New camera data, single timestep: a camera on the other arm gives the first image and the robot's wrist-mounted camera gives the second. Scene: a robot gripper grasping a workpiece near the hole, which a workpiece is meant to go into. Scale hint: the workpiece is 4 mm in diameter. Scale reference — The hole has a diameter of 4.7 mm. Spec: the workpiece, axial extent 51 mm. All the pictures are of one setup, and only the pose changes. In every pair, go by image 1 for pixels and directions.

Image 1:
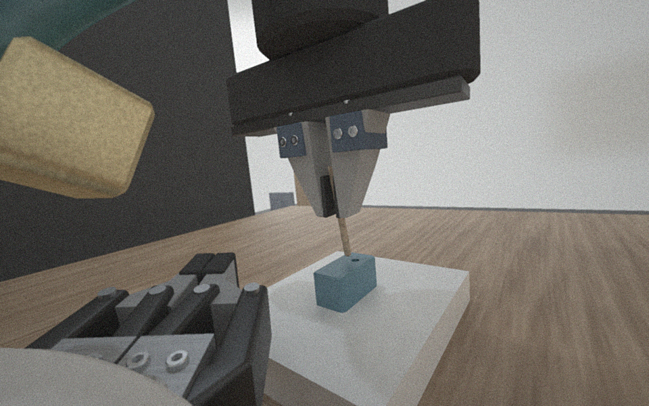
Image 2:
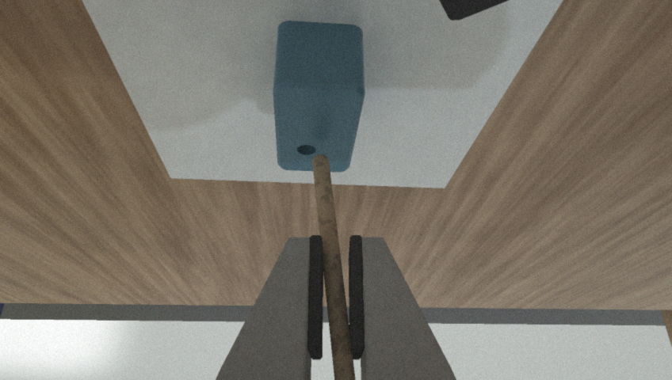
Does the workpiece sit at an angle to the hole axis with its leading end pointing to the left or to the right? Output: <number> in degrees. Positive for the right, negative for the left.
6
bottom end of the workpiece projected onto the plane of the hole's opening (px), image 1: (348, 260)

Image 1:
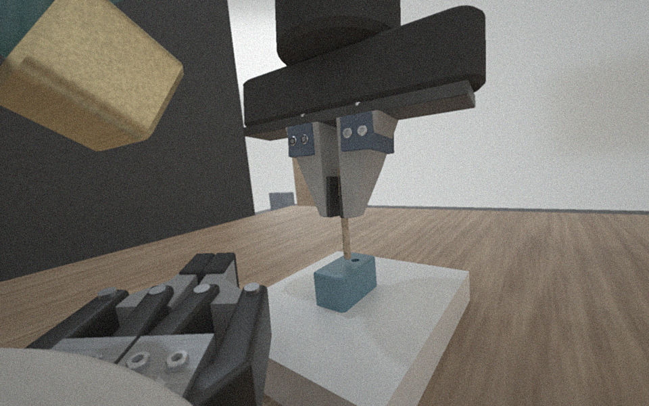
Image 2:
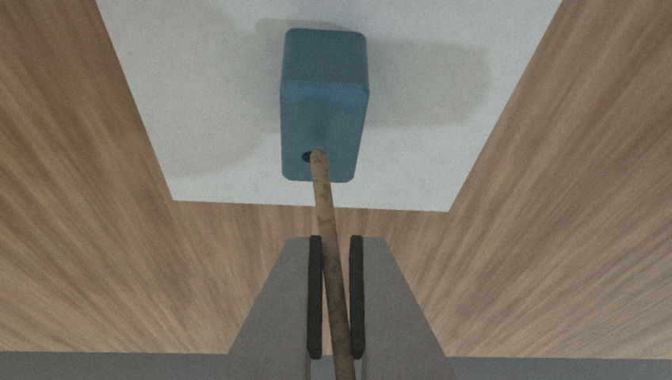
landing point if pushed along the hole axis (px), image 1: (347, 262)

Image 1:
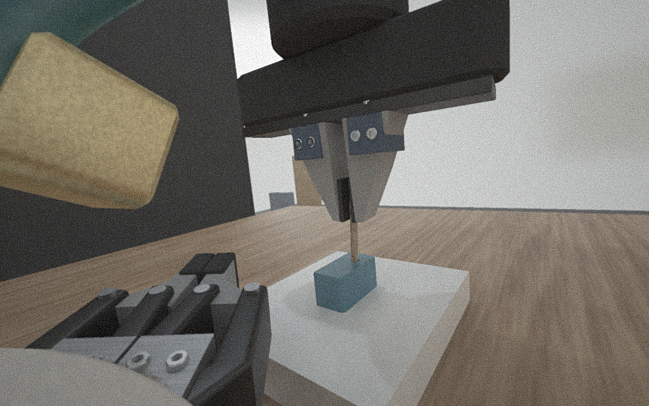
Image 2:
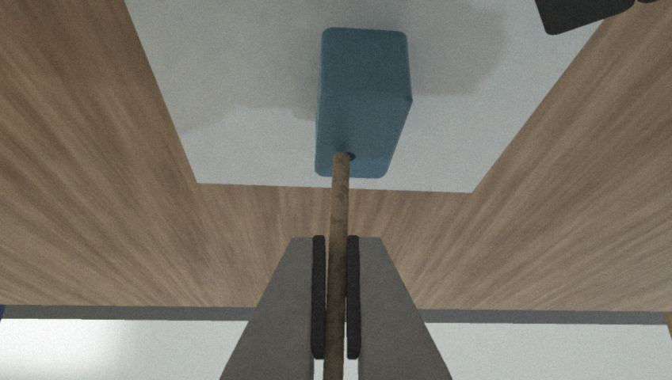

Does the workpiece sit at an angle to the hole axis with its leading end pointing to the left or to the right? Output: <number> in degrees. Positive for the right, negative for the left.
-3
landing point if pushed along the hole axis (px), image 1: (354, 262)

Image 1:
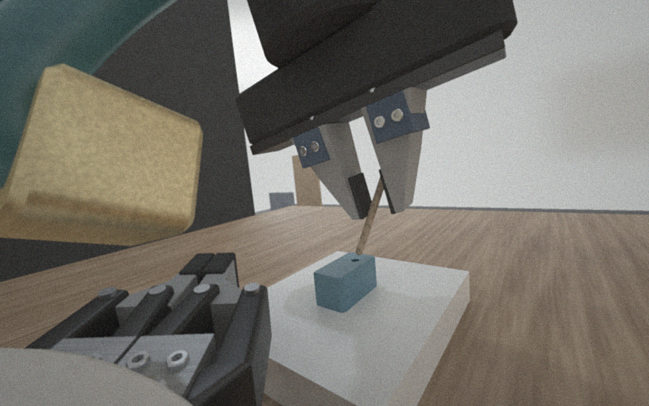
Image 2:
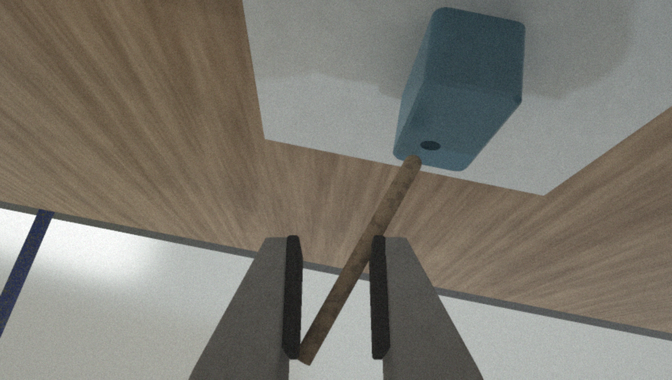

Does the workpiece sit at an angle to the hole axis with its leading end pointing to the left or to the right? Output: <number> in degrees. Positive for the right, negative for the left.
-22
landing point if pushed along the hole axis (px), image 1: (358, 261)
